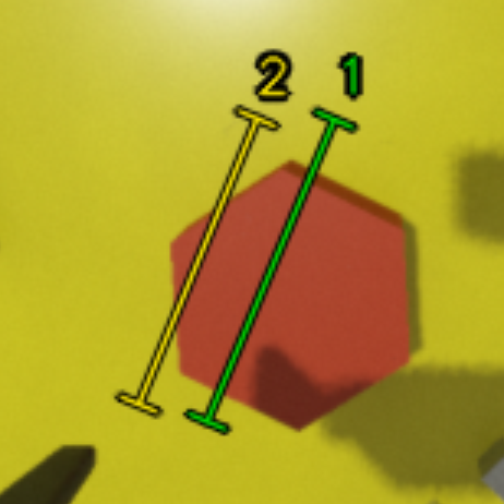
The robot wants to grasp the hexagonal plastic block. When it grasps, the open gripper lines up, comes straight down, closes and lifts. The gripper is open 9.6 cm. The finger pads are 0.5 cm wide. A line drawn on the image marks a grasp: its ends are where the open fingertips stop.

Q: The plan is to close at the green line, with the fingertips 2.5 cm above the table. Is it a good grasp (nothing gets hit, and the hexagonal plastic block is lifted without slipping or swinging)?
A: No
